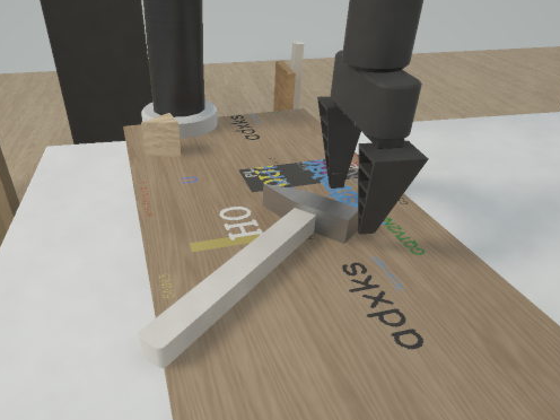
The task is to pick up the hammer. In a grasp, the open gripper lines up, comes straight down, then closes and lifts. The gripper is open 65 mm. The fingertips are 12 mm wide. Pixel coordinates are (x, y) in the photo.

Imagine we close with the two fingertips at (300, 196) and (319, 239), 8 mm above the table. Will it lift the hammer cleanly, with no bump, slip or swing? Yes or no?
Yes
